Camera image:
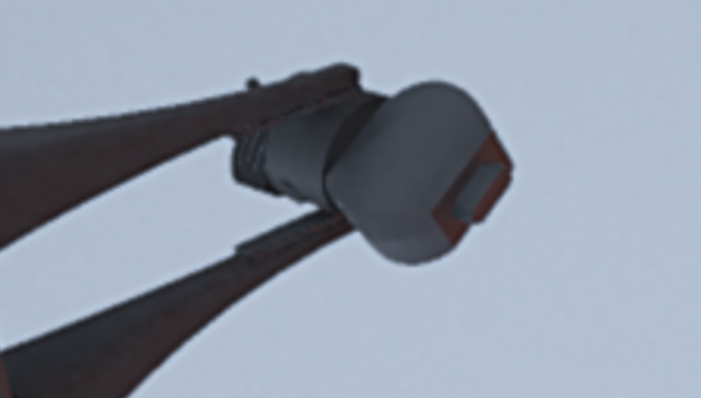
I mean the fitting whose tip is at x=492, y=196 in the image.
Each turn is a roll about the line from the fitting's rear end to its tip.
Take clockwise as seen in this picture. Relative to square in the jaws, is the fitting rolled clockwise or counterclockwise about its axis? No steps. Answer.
Counterclockwise
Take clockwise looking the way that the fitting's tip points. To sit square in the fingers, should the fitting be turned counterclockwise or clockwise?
Counterclockwise
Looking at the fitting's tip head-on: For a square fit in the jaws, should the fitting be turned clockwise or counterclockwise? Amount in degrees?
Clockwise, 32°
